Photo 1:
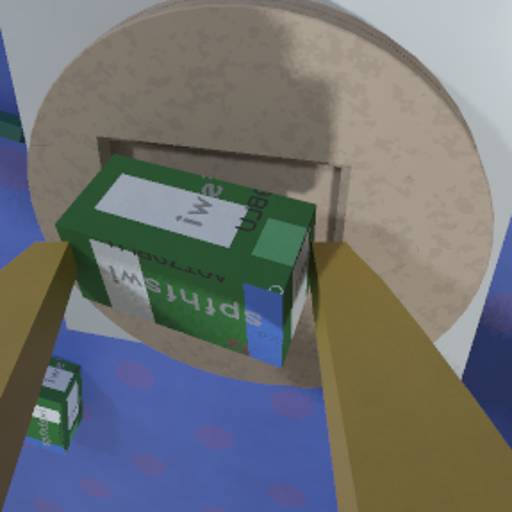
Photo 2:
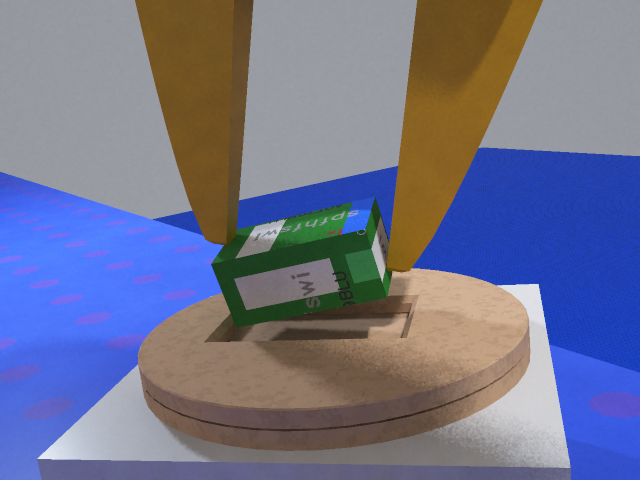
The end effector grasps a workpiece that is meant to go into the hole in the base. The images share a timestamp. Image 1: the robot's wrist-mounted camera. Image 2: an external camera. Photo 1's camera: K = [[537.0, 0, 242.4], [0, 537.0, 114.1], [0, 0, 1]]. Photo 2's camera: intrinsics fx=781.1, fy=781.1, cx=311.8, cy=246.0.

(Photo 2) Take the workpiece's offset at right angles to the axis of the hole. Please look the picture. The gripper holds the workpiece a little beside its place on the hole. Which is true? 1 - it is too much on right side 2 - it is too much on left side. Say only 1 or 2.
1

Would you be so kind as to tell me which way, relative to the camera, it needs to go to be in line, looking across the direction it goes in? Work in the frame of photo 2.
Toward the camera

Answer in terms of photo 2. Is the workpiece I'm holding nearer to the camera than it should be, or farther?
It's farther than it should be.

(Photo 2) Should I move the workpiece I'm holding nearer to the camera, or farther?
I should move it nearer.

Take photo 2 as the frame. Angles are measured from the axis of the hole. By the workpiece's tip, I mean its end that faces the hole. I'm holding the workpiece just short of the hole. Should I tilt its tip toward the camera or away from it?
Toward the camera.

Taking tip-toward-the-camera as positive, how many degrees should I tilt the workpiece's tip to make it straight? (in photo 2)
7 degrees

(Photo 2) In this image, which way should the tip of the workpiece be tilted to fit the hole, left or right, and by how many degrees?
Left, 12 degrees

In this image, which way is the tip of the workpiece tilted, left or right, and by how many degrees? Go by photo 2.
Right, 12 degrees

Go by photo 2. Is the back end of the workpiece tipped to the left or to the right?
left
